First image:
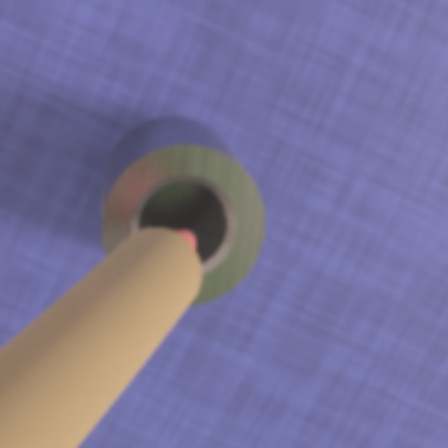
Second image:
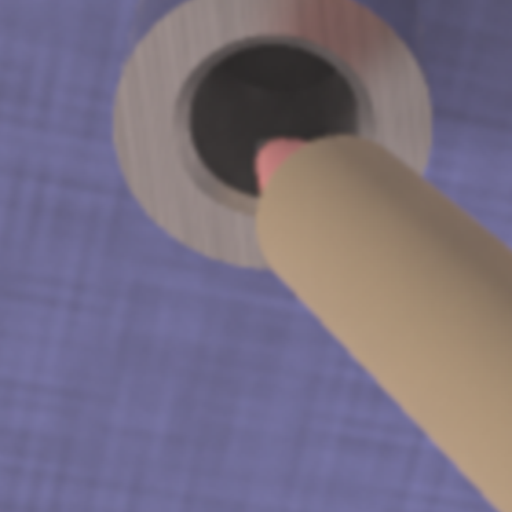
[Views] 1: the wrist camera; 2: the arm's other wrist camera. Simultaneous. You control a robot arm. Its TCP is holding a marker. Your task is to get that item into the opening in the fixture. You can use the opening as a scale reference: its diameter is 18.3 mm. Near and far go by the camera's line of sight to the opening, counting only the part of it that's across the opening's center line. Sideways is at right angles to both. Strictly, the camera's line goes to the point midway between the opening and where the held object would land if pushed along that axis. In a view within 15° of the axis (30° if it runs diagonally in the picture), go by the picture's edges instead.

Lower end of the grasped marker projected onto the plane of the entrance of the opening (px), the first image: (189, 228)
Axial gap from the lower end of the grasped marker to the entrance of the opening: 5 mm

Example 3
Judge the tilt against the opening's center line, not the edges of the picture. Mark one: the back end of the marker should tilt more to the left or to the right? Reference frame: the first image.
right

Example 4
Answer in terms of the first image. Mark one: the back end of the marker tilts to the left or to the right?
left
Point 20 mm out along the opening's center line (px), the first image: (192, 254)
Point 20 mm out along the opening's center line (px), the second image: (270, 200)

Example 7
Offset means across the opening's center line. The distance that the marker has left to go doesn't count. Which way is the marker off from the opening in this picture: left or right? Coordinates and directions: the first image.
right

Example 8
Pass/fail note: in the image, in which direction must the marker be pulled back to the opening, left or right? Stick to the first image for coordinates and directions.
Left
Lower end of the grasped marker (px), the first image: (191, 234)
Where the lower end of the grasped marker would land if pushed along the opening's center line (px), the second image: (264, 128)
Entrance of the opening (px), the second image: (275, 128)
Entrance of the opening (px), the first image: (183, 227)
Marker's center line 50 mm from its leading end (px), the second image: (428, 298)
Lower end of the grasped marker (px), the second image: (262, 145)
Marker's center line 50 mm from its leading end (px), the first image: (113, 319)

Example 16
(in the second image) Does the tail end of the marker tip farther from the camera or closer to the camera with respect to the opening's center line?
Closer

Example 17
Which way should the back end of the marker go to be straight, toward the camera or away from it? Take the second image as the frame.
Away from the camera, by 6°.
